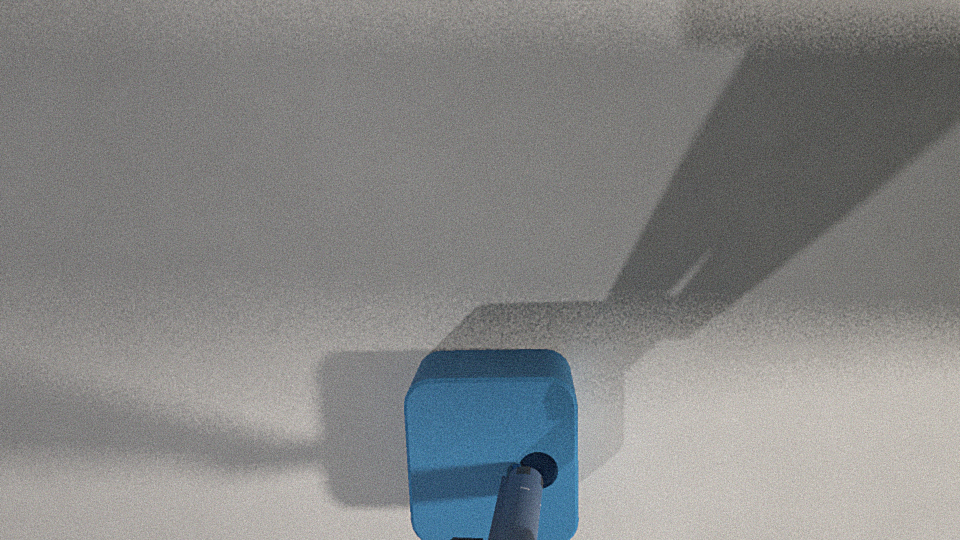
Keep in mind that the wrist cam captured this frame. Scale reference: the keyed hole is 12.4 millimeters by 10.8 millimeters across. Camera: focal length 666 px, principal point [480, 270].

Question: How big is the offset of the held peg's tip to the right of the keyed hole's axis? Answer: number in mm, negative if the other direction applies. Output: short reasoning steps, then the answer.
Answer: Tip at [525, 481], keyed hole at [538, 470]
Gap along the axis ≈ 2.7 mm
Pushed straight in, it lands at [525, 477]
Its miss has a component of 12.9 px left
Scale that way ≈ 3.72 px/mm
Offset = 12.9 / 3.72 = 3.5 mm
Answer: -3.5
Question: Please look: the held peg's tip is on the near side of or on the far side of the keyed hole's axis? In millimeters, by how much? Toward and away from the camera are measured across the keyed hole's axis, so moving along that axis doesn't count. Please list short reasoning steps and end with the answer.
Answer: Tip at [525, 481], keyed hole at [538, 470]
Gap along the axis ≈ 2.7 mm
Pushed straight in, it lands at [525, 477]
Its miss has a component of 6.3 px to the far side
Scale that way ≈ 3.42 px/mm
Offset = 6.3 / 3.42 = 1.8 mm
Answer: Far side, 1.8 mm
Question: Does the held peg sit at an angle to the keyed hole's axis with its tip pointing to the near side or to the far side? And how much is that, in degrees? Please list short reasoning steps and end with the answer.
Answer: If it were straight, the held peg would be seen about 29° from end-on
It's seen about 33° from end-on
Its tail end leans 33 - 29 = 4° to the far side, so its tip points to the near side
Answer: Near side, 4°
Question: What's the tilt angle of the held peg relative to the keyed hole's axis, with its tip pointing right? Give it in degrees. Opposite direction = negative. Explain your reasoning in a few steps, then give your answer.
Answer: Tip at [525, 481]
20 mm back along its center line: [517, 529]
If it were straight, that would be at [525, 524]
The difference has a component of 8.3 px left
At about 4.23 px/mm, that's 8.3 / 4.23 = 2.0 mm
Its tail end leans asin(2.0 / 20) = 6° that way, so its tip points right
Answer: +6
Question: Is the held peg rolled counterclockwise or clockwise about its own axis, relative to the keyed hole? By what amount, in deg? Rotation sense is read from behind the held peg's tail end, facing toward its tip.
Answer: Clockwise, 2°
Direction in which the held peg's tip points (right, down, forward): [0.16, -0.26, 0.95]
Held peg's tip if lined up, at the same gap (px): [538, 475]
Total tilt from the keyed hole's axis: 7°
